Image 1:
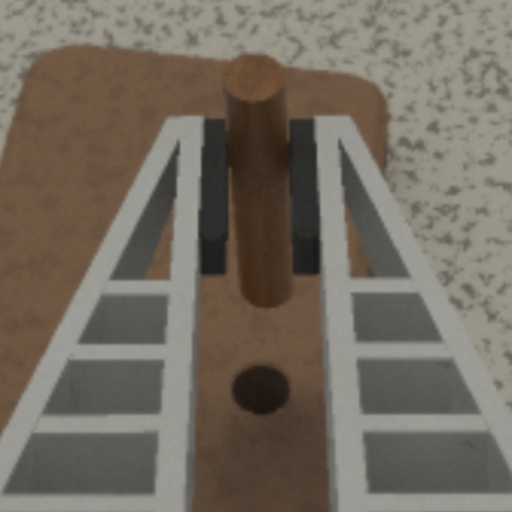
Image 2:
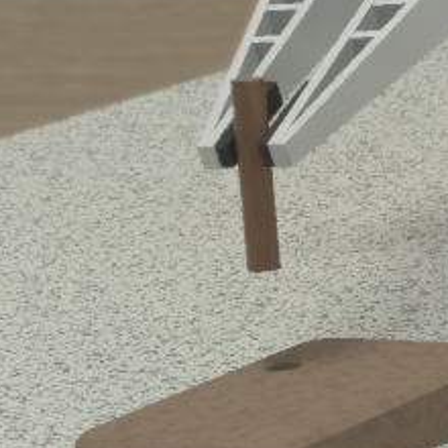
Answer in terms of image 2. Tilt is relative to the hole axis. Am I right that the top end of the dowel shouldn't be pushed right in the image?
Yes

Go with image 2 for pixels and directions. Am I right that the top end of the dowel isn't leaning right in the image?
No

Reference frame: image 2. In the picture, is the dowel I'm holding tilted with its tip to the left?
Yes

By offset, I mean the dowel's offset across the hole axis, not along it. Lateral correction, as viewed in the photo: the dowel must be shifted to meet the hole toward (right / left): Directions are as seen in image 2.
Right

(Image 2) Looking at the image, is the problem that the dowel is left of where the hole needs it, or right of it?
It's left of it.

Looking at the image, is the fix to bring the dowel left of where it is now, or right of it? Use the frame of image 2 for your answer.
The fix is to bring it right.
